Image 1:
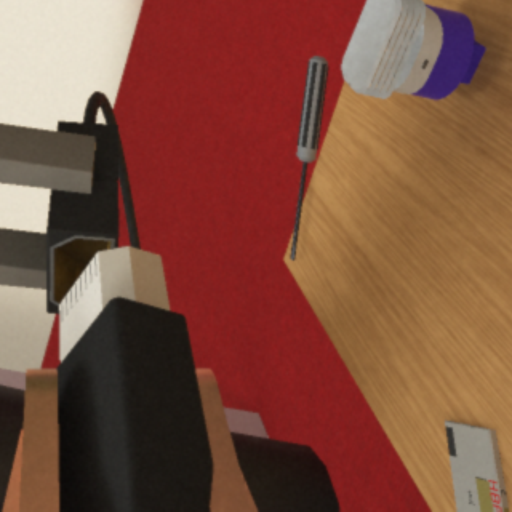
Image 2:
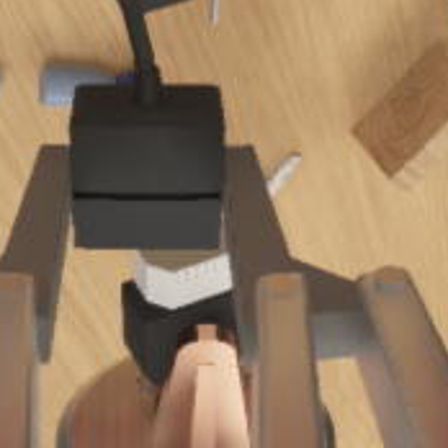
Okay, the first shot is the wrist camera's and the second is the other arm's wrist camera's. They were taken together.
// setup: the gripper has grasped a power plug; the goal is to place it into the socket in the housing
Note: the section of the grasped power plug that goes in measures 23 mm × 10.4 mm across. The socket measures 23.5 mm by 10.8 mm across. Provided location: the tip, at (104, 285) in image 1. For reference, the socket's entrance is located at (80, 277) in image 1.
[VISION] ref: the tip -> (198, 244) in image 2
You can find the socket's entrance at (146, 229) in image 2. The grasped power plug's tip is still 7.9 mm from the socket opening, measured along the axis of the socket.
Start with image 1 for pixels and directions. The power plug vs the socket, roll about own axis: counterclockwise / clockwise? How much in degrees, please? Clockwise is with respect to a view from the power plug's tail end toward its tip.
Clockwise, 24 degrees
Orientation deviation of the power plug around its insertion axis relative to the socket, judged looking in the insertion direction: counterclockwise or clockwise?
clockwise
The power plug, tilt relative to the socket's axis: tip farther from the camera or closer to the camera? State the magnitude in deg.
Farther, 1 degree
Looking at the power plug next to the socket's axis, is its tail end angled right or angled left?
Right
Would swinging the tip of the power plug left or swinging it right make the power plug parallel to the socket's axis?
Right
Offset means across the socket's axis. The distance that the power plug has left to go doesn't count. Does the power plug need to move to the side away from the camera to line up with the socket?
Yes
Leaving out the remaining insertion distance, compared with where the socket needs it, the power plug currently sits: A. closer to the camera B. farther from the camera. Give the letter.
A
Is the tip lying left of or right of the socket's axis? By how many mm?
Right, 4.4 mm
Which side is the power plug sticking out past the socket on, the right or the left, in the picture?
right
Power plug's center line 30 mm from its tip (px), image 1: (121, 489)
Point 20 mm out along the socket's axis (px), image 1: (75, 386)
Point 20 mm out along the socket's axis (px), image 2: (146, 300)
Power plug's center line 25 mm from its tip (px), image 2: (195, 319)
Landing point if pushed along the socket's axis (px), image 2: (199, 215)
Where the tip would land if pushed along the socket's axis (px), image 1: (104, 246)
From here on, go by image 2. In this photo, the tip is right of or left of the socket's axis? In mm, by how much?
Right, 9.9 mm
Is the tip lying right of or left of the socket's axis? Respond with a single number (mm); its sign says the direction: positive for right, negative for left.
9.9
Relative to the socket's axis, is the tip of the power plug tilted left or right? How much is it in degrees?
0 degrees
